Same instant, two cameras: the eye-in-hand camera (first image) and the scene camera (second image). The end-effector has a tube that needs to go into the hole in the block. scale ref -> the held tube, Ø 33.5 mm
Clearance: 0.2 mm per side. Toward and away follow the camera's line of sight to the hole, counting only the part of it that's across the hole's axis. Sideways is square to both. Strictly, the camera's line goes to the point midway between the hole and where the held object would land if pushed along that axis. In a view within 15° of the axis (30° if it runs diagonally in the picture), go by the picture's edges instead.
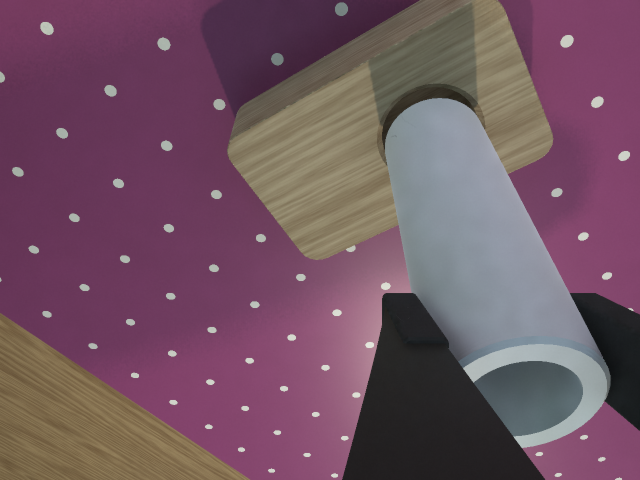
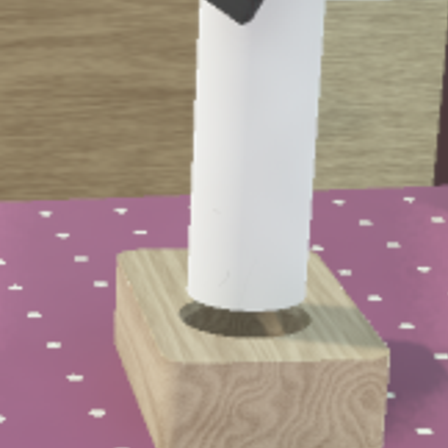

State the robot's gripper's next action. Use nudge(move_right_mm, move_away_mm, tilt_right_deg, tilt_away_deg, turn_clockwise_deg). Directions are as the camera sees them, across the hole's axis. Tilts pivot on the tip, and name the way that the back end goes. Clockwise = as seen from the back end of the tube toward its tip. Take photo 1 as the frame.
nudge(0.0, 0.1, 0, 0, 0)
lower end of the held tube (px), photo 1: (433, 144)
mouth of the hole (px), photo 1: (430, 135)
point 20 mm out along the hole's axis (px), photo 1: (440, 163)
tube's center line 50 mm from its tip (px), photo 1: (463, 230)
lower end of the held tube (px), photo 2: (246, 292)
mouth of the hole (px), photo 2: (244, 316)
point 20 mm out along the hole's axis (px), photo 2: (248, 248)
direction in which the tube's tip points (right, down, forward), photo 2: [-0.03, 0.92, 0.39]
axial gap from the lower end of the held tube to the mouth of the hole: 7 mm
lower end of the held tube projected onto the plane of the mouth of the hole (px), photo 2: (244, 316)
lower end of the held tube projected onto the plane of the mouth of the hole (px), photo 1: (430, 135)
